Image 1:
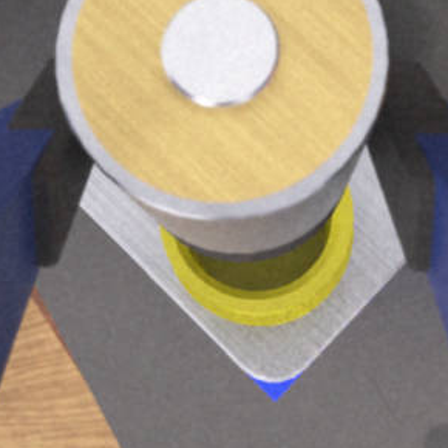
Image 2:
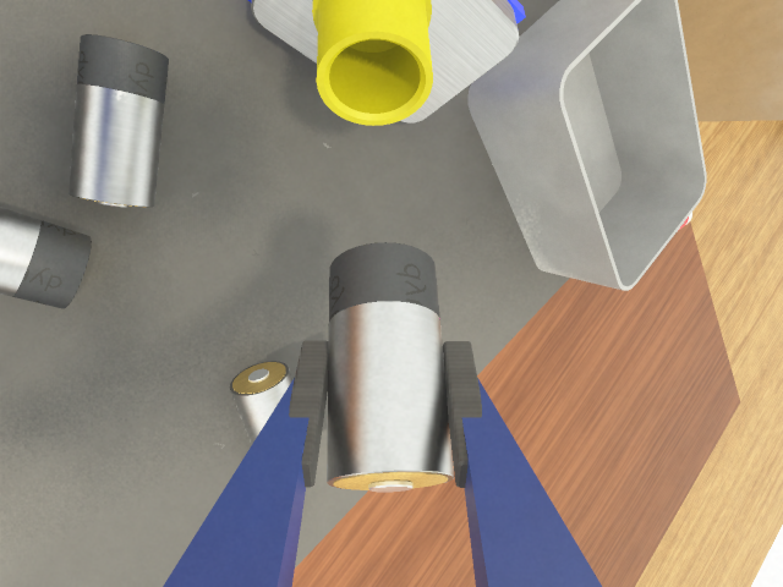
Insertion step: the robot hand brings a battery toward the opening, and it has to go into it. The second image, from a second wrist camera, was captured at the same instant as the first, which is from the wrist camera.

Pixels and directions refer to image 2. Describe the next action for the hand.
It's lined up and straight, so slide it straight in.
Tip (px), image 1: (242, 155)
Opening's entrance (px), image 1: (255, 213)
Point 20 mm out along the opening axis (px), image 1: (252, 200)
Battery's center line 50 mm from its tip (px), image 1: (221, 51)
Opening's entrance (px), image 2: (375, 83)
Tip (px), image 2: (382, 269)
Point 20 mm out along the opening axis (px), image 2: (377, 133)
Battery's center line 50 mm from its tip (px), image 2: (390, 482)
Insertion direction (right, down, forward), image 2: [-0.04, -0.89, 0.45]
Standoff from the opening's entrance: 64.4 mm
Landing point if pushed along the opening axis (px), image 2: (375, 83)
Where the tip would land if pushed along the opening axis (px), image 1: (255, 212)
